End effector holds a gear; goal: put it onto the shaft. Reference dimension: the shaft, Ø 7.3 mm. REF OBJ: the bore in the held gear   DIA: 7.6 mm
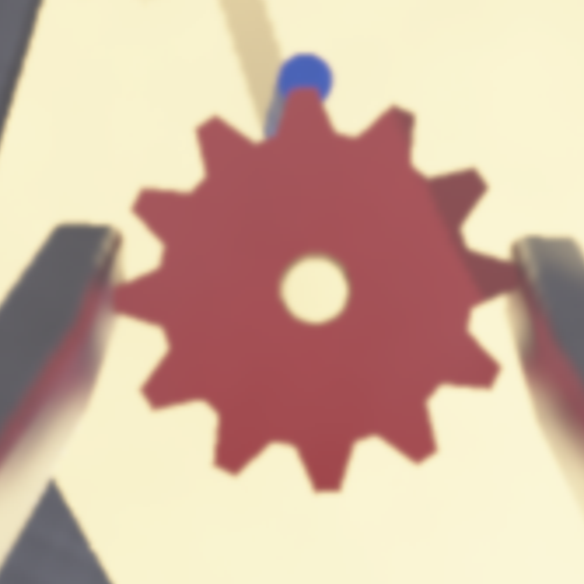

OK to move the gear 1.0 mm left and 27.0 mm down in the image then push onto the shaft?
No. That move goes the wrong way. Swing the gear's back end 4° right, pivoting on its bottom. Move the gear 1.0 mm left and 27.0 mm up in the image. Then guide it straight on.

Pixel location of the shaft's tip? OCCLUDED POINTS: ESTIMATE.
[306, 79]

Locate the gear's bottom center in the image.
[315, 290]

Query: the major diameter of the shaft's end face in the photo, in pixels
57

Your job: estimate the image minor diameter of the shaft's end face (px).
56

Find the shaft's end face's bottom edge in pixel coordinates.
[305, 107]

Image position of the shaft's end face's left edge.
[277, 79]

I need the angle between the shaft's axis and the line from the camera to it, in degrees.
9

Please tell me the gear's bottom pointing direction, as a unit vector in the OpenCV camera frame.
[0.00, 0.09, 1.00]

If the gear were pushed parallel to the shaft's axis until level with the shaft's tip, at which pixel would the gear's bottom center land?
[313, 290]

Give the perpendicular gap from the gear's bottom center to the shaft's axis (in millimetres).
27.0
